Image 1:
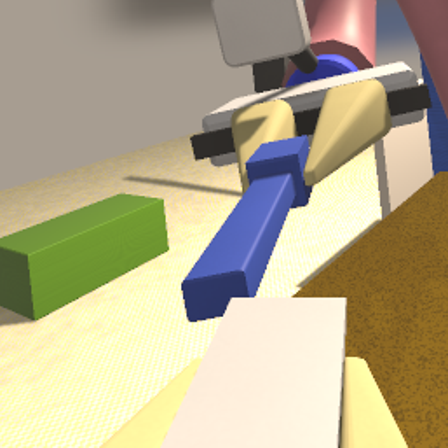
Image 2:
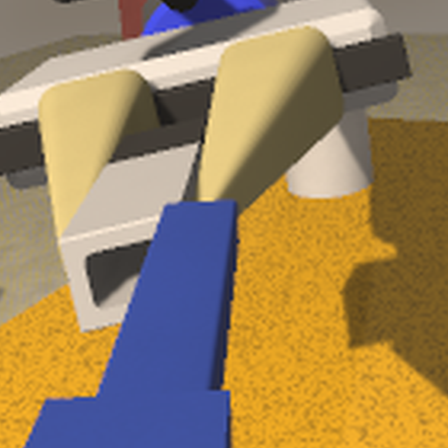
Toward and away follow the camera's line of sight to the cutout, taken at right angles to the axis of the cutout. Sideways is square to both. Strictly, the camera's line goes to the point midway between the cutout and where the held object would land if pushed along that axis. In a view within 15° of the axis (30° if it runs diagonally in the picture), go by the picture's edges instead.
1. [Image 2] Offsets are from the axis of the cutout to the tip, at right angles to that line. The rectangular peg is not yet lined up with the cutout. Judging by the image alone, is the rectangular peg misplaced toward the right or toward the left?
Toward the right
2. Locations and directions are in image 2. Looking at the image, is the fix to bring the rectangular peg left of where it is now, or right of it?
The fix is to bring it left.
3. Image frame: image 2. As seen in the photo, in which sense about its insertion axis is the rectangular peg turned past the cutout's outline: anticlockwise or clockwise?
clockwise
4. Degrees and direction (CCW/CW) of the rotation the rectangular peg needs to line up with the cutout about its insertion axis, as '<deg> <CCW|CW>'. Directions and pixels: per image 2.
11.1 CCW
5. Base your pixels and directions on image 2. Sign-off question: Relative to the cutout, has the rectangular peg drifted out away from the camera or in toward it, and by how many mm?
In toward the camera, 11.8 mm
